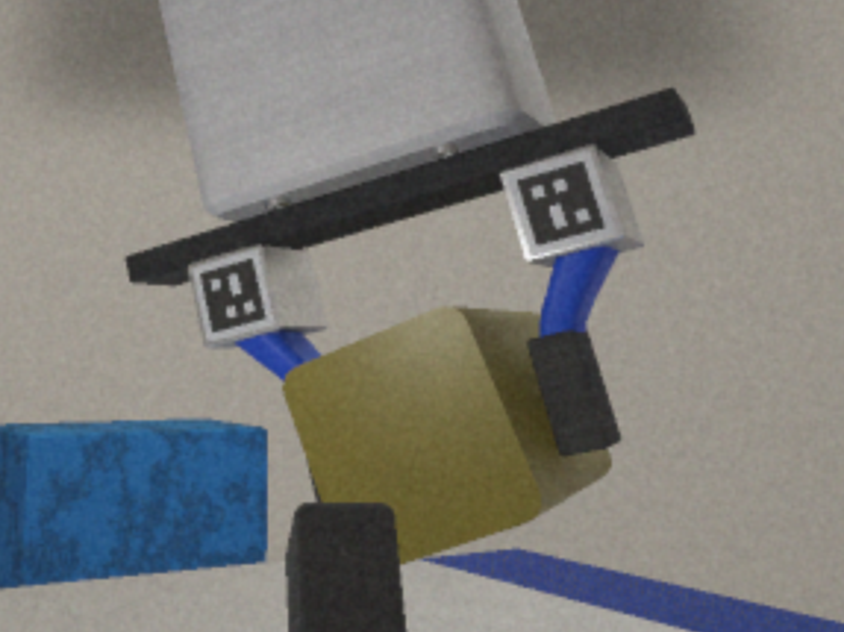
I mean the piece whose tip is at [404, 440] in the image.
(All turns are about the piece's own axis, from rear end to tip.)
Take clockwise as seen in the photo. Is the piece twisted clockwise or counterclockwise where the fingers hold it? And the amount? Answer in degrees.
Counterclockwise, 8°
